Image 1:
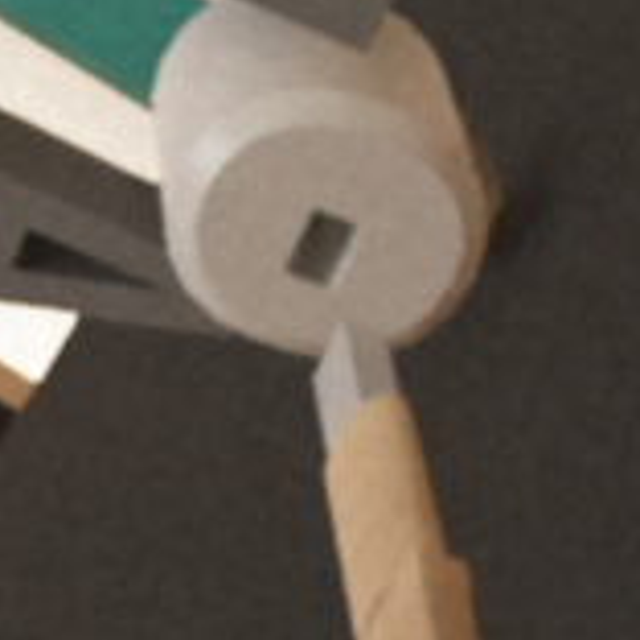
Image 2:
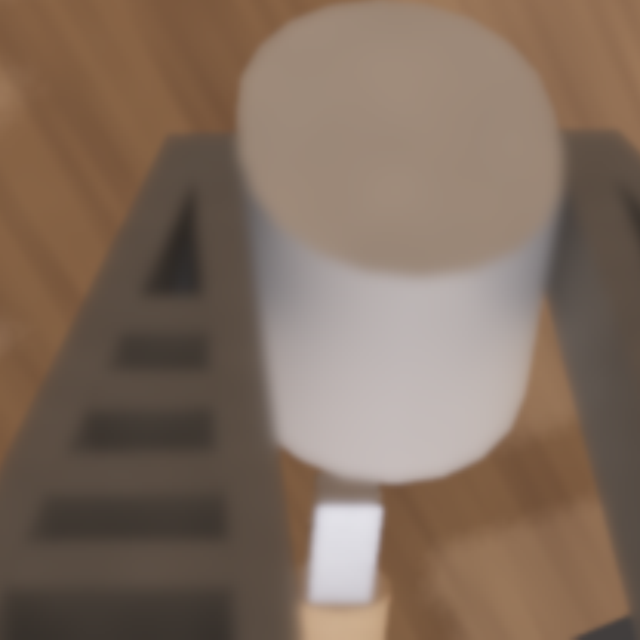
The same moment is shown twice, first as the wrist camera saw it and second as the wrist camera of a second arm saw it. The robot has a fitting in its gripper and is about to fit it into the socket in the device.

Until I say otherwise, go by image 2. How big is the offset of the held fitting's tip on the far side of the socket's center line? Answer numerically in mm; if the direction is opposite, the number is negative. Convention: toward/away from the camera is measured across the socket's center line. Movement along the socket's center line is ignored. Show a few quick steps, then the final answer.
Image 2: leading end at [347, 489], socket at [358, 353]
Image 1: leading end at [348, 354], socket at [322, 250]
Let g be the gap along the axis, d the offset away from image 2's camera, and s the offset to the right in image 2
s ≈ 0.2 mm
In image 2 it looks 7.4 mm out along the axis: 0.6 g - 0.8 d = 7.4
In image 1 it looks 5.3 mm out along the axis: 0.44 g + 0.37 d - 0.82 s = 5.3
Solving: g = 12.4 mm, d = 0.0 mm
So: 0.0
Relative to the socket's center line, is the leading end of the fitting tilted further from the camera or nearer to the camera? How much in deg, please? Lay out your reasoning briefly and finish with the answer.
Leading end at [347, 489]
10 mm back along its center line: [337, 587]
If it were straight, that would be at [337, 587]
The difference has a component of 0.0 px nearer to the camera
At about 15.38 px/mm, that's 0.0 / 15.38 = 0.0 mm
Its back end leans asin(0.0 / 10) = 0° that way
So: 0°
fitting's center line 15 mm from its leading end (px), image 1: [381, 505]
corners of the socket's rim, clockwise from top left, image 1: [314, 209], [362, 227], [331, 290], [283, 272]
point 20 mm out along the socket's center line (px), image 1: [361, 430]
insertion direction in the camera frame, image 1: [0.03, -0.43, 0.90]
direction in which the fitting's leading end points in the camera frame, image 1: [0.03, -0.43, 0.90]
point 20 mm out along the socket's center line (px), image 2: [335, 564]
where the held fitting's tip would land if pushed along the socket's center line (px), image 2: [362, 353]
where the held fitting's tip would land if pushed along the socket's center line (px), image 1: [325, 246]
